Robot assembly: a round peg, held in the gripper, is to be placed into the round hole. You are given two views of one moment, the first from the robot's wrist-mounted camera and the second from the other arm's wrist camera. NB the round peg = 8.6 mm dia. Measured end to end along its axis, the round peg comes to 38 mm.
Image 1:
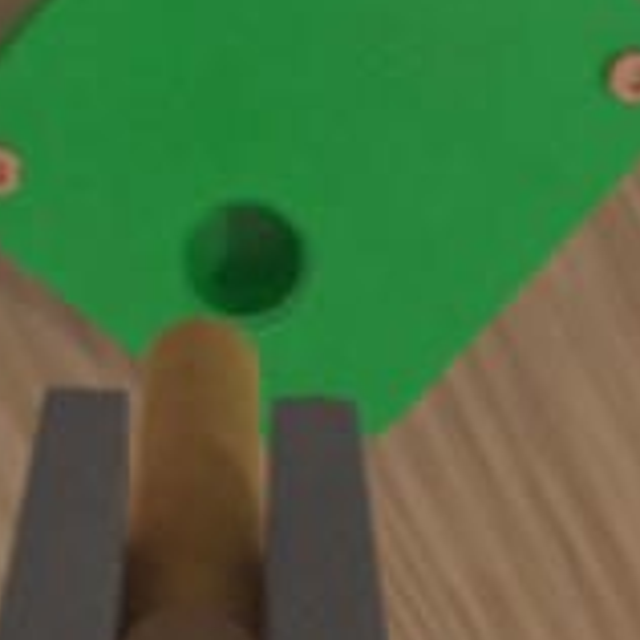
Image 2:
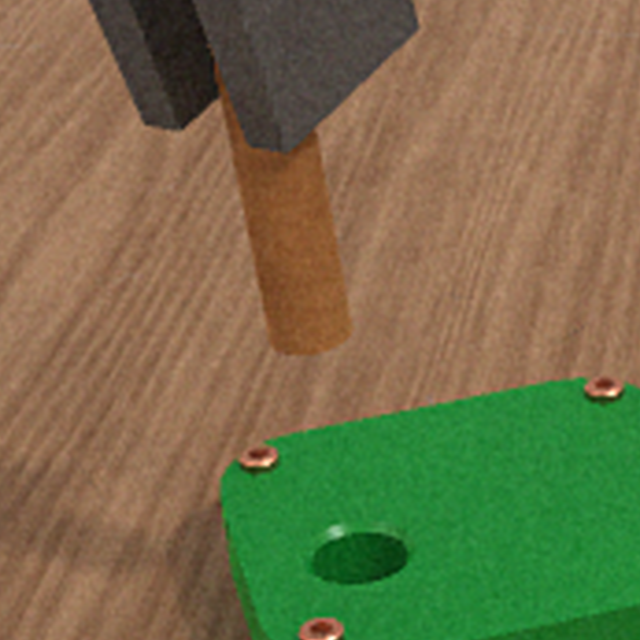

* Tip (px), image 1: [201, 369]
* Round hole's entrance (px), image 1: [243, 264]
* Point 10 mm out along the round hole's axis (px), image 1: [247, 310]
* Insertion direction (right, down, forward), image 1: [0.01, -0.22, 0.97]
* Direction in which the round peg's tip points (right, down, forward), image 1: [0.05, -0.26, 0.96]
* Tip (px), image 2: [311, 334]
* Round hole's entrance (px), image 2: [358, 552]
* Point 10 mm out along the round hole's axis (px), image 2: [348, 471]
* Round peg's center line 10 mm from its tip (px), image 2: [294, 247]
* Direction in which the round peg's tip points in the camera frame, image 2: [0.15, 0.86, 0.50]
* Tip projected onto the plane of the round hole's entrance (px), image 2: [337, 535]
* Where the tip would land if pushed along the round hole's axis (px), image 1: [196, 248]
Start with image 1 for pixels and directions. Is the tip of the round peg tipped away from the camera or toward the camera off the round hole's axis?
Toward
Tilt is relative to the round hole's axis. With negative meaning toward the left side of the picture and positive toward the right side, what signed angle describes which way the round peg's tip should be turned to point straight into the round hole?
-2°
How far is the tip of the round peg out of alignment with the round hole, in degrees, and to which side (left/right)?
2 degrees, right
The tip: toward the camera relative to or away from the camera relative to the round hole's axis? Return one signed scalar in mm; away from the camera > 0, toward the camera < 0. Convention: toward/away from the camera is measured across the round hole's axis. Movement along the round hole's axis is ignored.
-1.7
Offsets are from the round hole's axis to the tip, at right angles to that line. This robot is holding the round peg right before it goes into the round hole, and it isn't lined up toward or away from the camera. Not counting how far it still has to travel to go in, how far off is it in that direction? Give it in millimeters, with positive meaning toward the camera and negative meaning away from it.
+1.7 mm
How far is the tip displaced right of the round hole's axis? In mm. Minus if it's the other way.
-3.9
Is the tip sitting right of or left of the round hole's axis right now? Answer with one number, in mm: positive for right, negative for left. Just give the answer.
-3.9
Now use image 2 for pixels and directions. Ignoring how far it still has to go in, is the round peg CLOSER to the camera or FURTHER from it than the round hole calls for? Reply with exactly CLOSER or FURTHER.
FURTHER
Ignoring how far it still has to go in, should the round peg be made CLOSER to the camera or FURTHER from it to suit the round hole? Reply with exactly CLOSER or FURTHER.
CLOSER
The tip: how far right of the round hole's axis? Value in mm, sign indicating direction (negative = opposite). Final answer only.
-2.0
